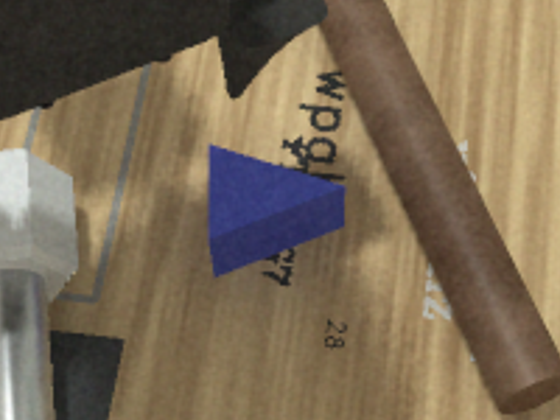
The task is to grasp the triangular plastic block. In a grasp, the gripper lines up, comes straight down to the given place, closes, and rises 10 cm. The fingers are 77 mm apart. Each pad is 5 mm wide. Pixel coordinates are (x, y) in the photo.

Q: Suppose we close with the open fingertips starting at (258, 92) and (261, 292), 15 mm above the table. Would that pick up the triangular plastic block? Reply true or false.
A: true
